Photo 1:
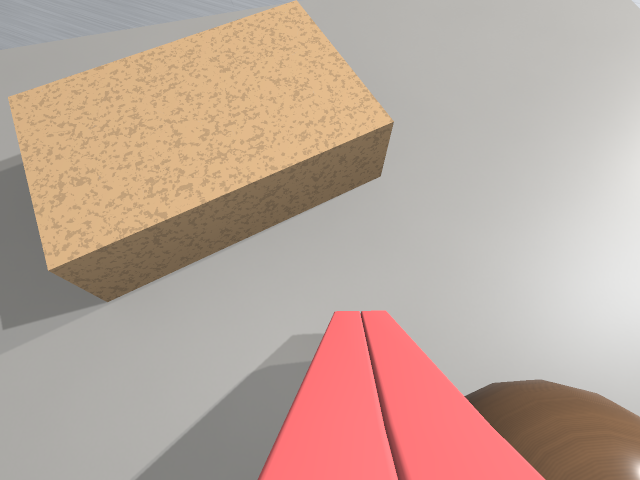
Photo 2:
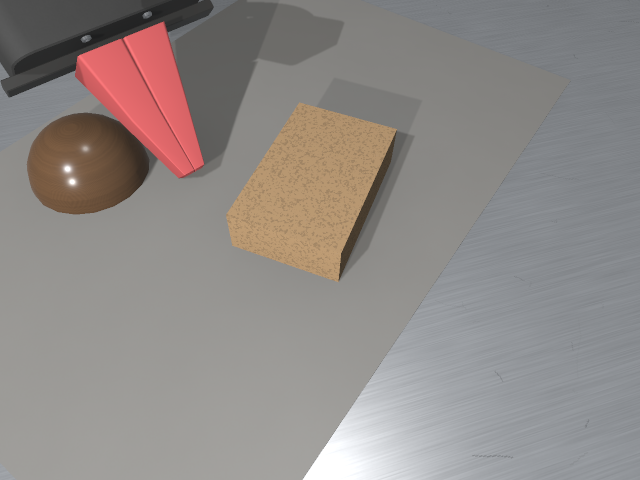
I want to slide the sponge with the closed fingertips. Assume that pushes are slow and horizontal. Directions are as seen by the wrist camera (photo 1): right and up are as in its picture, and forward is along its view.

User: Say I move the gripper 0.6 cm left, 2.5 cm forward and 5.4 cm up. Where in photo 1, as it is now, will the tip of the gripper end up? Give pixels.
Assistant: (333, 153)

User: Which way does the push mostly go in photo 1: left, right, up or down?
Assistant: up

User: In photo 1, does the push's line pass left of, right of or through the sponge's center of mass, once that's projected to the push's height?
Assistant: Right of it

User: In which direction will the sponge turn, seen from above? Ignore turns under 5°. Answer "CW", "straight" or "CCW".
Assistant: CCW
